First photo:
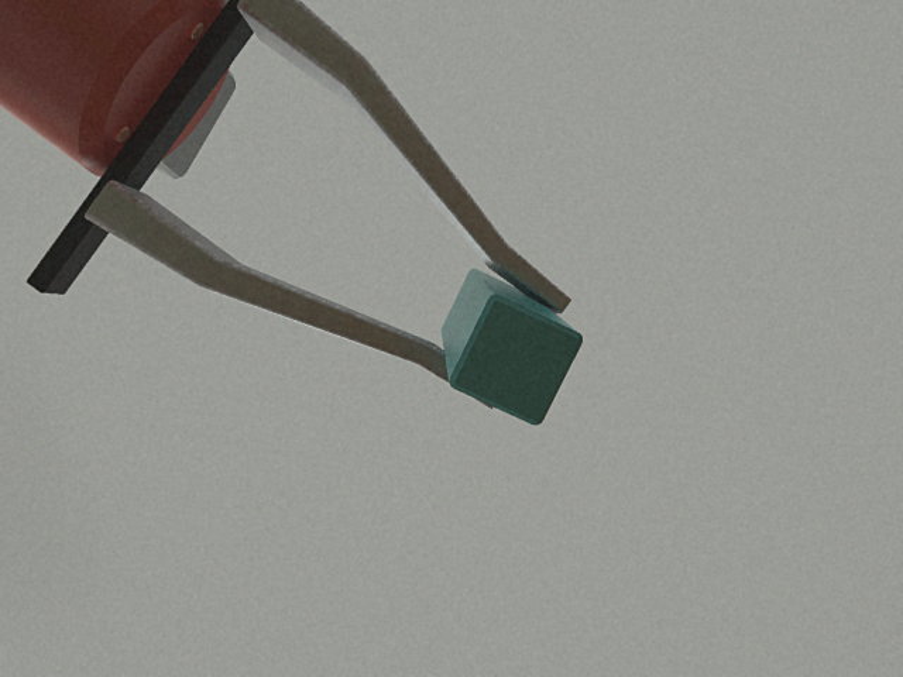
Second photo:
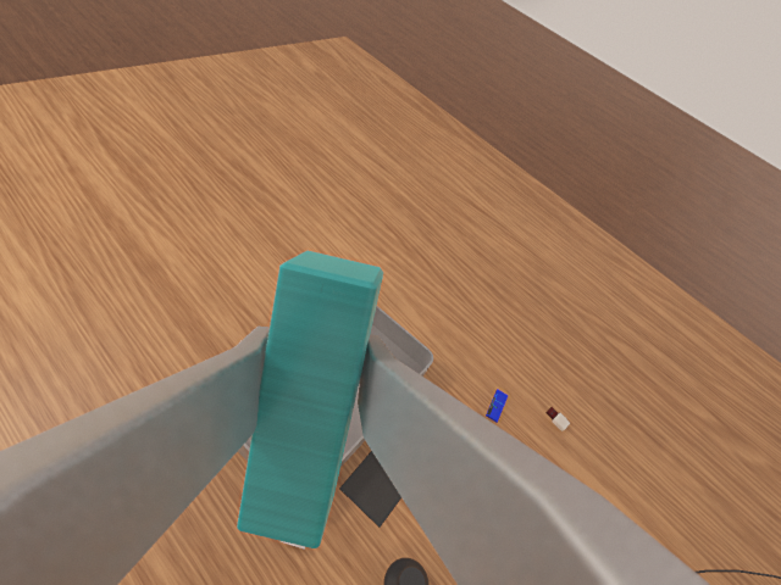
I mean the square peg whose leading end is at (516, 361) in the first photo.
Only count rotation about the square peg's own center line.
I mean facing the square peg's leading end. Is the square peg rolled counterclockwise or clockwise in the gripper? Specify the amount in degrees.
Counterclockwise, 11 deg
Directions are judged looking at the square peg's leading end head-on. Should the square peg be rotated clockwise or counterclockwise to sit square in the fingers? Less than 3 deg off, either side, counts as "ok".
Clockwise
